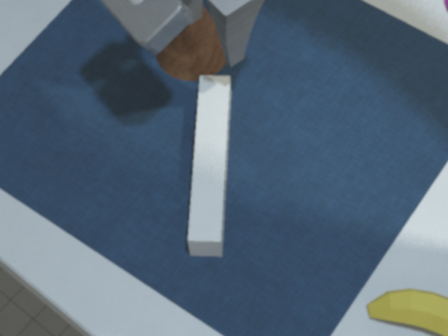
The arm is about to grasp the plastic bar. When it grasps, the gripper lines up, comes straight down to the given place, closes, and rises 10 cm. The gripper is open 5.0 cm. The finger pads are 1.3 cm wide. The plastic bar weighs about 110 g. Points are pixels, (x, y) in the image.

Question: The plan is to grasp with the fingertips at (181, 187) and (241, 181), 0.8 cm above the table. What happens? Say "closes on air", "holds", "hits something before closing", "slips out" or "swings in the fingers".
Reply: holds
